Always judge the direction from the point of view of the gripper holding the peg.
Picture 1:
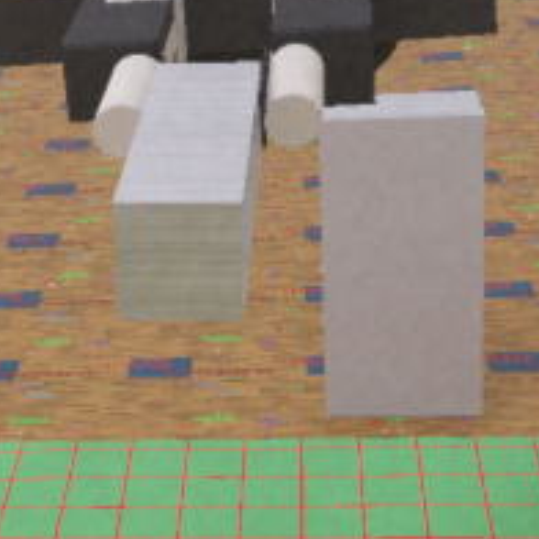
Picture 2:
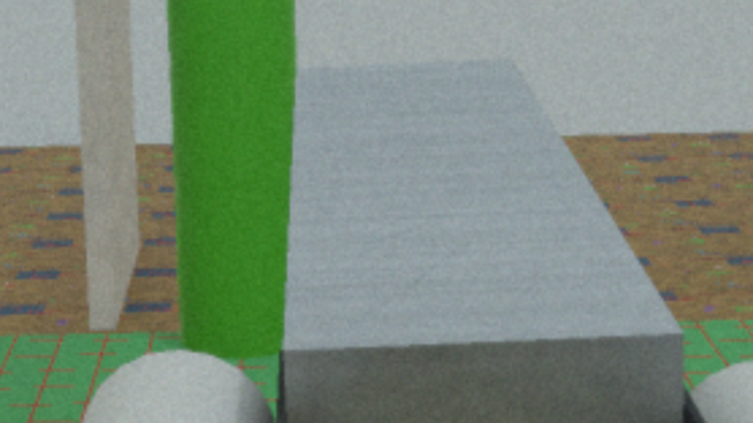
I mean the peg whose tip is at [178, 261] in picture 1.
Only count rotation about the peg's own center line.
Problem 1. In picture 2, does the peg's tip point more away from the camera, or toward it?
away

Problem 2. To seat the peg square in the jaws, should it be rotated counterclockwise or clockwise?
clockwise

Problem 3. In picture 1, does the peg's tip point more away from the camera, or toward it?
toward
